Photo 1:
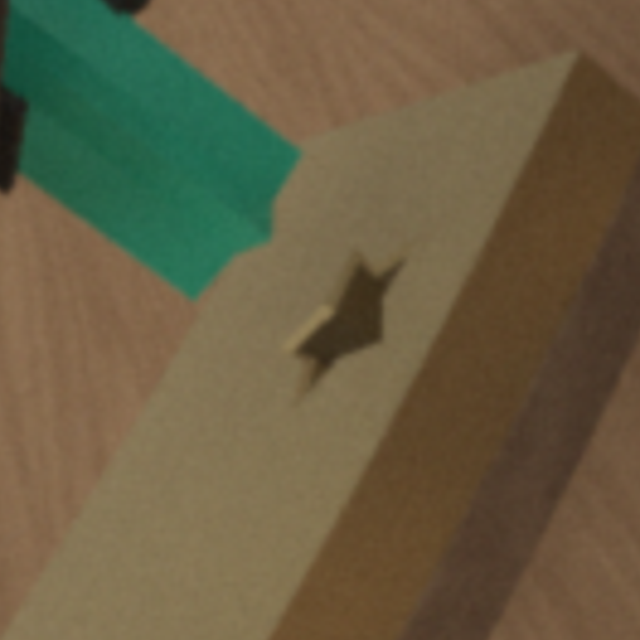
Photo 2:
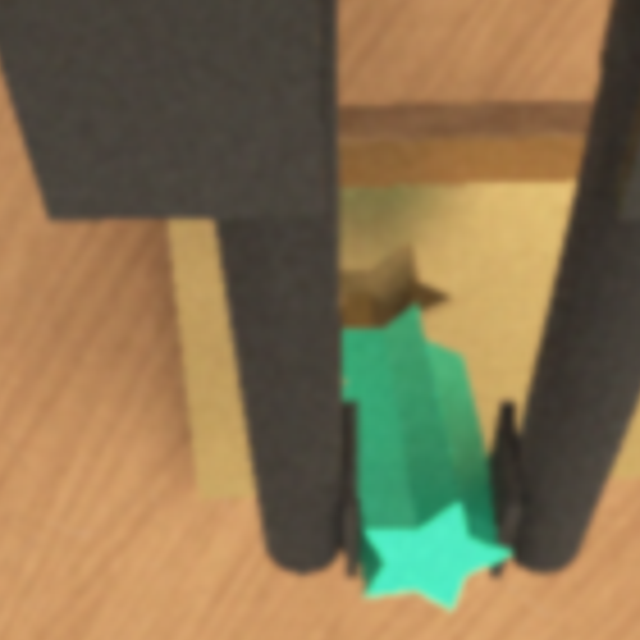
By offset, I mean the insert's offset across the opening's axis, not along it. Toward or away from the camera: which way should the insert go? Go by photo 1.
Away from the camera

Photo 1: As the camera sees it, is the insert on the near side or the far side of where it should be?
the near side

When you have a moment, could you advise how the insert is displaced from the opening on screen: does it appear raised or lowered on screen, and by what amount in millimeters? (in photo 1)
Raised, 1.3 mm

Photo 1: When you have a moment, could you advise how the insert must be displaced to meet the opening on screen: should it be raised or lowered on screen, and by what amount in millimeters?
Lowered, 1.3 mm

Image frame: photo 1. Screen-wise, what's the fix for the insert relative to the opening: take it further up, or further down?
Take it further down on the screen.

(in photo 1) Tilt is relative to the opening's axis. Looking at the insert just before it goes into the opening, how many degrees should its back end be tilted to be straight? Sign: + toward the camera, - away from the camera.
-4°

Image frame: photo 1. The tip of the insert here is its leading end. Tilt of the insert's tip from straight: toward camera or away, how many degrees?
Away, 4°

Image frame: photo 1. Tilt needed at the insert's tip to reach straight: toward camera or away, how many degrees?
Toward, 4°
